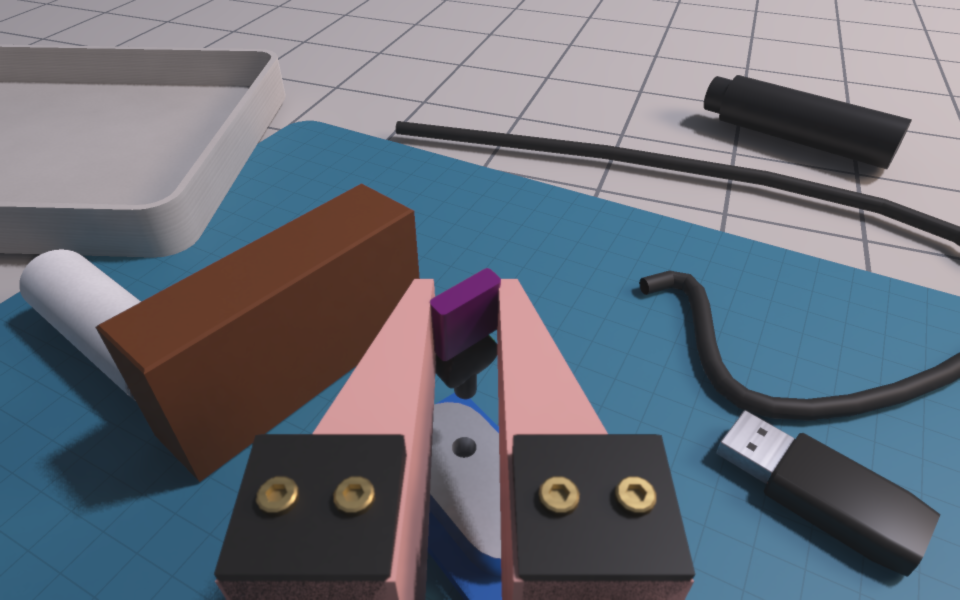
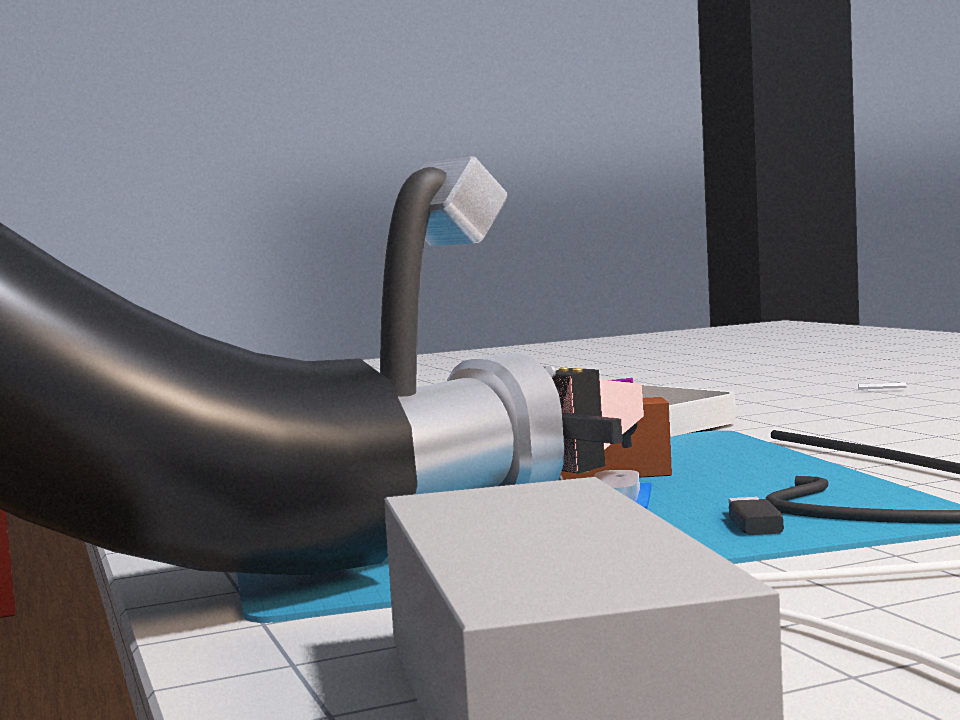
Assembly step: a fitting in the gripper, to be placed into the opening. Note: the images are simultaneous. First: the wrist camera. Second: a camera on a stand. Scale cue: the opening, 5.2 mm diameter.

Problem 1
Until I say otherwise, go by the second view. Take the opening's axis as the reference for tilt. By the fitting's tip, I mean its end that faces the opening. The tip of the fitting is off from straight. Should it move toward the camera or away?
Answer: toward
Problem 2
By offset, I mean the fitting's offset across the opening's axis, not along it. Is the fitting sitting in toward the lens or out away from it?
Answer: out
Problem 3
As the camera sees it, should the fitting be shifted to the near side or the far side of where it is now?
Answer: the near side
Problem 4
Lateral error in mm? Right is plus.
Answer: 3.6 mm
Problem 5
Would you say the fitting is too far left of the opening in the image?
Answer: No
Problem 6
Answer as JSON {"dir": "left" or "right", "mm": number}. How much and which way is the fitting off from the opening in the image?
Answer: {"dir": "right", "mm": 3.6}
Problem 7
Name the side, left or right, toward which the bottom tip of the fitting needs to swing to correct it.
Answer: left
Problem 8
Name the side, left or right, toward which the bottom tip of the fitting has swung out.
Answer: right
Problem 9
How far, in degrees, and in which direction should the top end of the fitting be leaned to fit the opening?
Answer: 5° to the right
